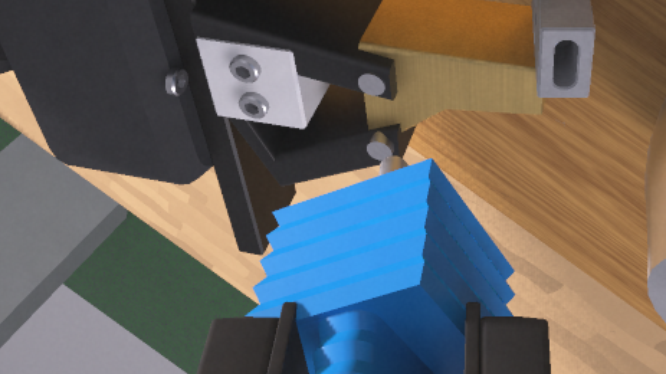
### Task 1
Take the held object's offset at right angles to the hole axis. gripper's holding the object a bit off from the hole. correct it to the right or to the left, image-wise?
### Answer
to the right
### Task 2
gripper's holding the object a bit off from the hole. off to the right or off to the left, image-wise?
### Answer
to the left
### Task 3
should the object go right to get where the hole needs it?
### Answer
yes
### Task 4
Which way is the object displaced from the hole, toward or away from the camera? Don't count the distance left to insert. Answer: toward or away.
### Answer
toward
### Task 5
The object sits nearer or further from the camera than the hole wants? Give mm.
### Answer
Nearer, 1.5 mm.
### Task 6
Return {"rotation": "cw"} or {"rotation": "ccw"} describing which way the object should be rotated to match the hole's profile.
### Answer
{"rotation": "cw"}
